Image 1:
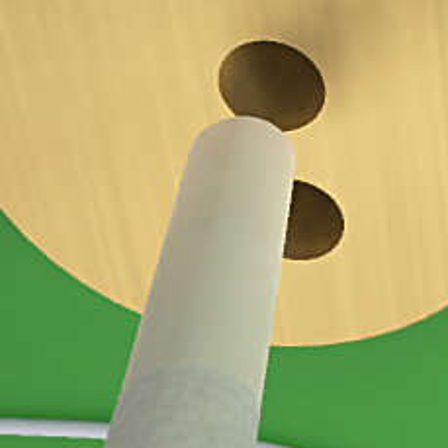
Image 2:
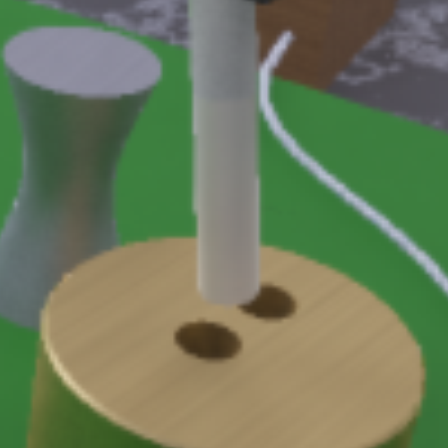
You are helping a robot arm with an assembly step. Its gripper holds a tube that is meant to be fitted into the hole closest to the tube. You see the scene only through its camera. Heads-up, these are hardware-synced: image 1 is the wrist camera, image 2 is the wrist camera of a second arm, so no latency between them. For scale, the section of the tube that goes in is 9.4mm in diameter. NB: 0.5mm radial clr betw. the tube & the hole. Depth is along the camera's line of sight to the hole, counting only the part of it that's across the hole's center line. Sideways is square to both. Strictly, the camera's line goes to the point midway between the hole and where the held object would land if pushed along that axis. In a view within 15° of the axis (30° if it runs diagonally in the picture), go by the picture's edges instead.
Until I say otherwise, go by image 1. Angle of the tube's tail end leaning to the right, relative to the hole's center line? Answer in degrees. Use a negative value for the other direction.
10

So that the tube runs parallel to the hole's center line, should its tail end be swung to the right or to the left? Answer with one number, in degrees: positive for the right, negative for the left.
-10

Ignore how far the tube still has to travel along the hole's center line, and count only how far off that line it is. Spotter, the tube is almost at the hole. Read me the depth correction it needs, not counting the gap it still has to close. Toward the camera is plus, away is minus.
+2.5 mm
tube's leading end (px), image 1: (243, 154)
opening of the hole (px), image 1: (271, 87)
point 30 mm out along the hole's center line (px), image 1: (148, 294)
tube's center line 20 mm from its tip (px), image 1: (213, 298)
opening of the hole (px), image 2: (208, 340)
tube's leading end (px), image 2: (228, 293)
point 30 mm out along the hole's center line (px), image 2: (239, 169)
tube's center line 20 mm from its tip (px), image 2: (226, 170)
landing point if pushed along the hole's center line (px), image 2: (220, 335)
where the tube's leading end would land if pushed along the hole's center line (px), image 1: (269, 110)

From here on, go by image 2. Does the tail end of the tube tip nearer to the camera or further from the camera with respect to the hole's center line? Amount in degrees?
6 degrees further

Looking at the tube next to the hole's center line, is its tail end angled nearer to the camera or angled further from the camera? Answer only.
further
